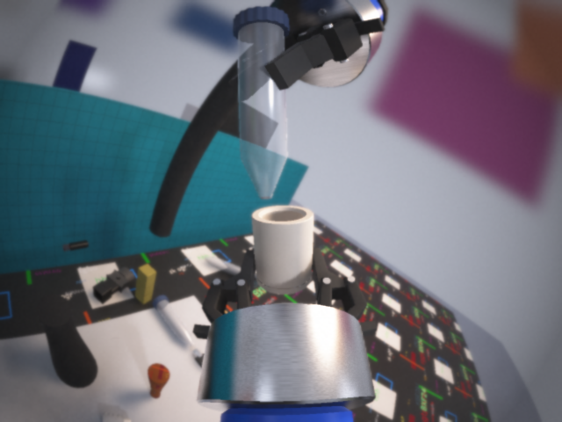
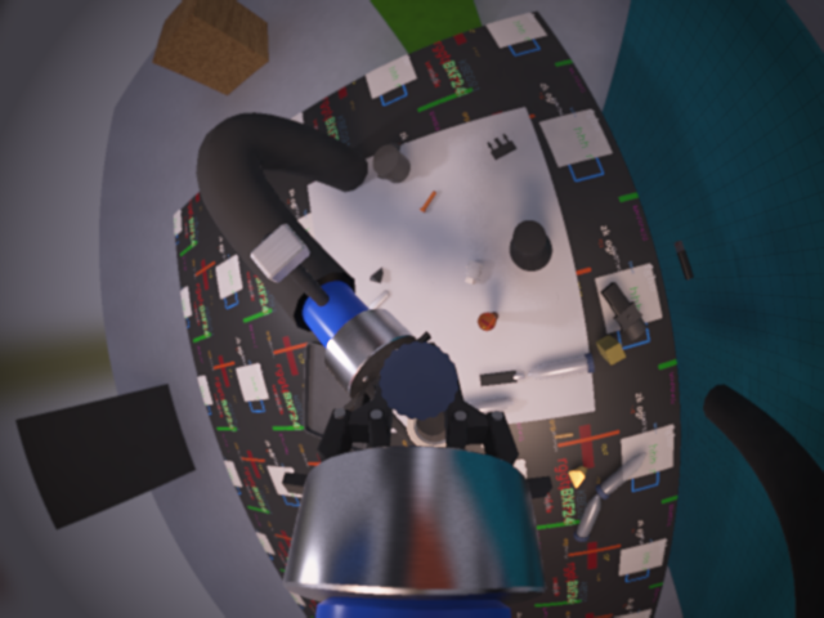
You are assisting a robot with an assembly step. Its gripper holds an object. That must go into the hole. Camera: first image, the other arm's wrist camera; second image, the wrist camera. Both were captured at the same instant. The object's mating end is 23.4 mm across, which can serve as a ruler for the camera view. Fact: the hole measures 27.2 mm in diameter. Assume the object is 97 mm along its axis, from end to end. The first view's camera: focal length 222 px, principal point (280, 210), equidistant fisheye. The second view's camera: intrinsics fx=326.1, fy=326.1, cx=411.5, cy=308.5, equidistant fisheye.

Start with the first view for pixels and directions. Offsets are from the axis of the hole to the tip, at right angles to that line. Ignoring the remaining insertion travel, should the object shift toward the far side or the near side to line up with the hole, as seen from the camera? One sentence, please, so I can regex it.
It should shift toward the far side.
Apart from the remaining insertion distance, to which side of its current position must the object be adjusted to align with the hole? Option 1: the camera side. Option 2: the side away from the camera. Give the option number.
2
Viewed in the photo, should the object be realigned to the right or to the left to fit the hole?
Right
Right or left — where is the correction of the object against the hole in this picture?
Right
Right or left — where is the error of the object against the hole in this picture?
Left
